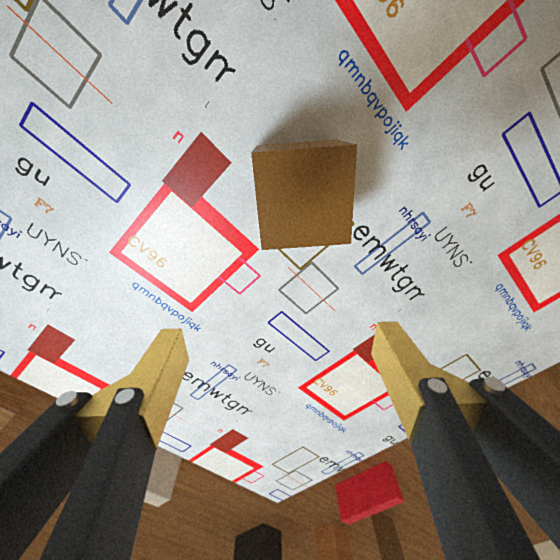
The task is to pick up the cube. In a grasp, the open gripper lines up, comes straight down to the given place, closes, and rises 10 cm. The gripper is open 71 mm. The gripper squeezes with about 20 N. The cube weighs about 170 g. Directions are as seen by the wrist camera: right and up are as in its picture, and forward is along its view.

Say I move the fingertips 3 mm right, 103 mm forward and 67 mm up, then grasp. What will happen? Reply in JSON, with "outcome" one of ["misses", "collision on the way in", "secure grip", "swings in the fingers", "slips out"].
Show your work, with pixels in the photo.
Open fingertips: (236, 222) and (332, 220)
Their height above the table: 22 mm
Way in: a finger hits the cube at (344, 224).
Answer: {"outcome": "collision on the way in"}

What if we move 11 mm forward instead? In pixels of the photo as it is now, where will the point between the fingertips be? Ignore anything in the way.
(280, 336)

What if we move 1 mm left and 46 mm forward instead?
(277, 323)
